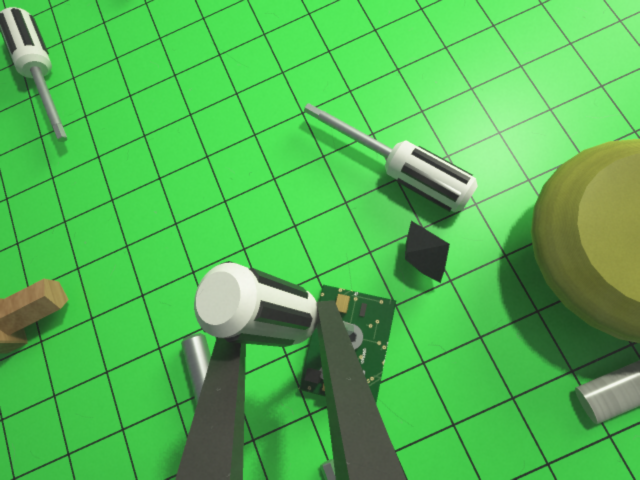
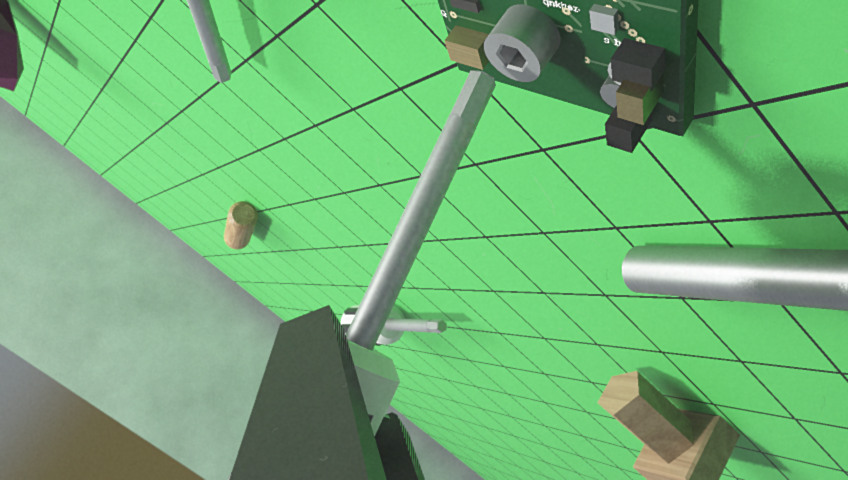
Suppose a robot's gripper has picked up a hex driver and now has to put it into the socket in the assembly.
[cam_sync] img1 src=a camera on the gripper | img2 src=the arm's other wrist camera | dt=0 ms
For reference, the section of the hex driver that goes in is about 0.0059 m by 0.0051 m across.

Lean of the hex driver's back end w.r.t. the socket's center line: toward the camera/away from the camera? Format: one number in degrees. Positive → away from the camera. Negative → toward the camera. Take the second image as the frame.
13
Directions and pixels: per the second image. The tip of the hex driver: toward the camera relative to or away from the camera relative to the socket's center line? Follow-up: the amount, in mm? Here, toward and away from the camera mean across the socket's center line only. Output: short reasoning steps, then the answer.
Tip at (484, 76), socket at (511, 58)
Gap along the axis ≈ 5.2 mm
Pushed straight in, it lands at (497, 57)
Its miss has a component of 7.6 px away from the camera
Scale that way ≈ 2.92 px/mm
Offset = 7.6 / 2.92 = 2.6 mm
Answer: away, 2.6 mm
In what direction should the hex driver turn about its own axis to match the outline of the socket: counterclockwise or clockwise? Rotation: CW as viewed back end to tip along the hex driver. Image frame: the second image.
clockwise
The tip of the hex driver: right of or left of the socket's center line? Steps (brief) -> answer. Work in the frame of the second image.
Tip at (484, 76), socket at (511, 58)
Gap along the axis ≈ 5.2 mm
Pushed straight in, it lands at (497, 57)
Its miss has a component of 11.8 px left
Scale that way ≈ 5.14 px/mm
Offset = 11.8 / 5.14 = 2.3 mm
Answer: left
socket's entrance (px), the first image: (349, 336)
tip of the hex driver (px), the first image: (349, 329)
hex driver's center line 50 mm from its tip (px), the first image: (304, 318)
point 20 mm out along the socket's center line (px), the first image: (347, 335)
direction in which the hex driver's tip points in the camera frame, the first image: [0.39, 0.26, 0.88]
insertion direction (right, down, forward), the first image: [0.11, 0.24, 0.96]
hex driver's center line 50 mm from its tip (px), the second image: (374, 310)
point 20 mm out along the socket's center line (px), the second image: (457, 133)
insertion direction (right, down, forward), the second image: [0.54, -0.78, 0.33]
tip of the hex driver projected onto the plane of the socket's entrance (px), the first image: (349, 329)
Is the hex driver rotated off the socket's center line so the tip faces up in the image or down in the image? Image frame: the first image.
down
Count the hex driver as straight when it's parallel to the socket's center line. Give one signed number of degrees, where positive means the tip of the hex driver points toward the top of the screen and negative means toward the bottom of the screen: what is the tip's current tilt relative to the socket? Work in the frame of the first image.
-2
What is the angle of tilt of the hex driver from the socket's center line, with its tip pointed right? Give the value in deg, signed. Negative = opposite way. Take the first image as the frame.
17
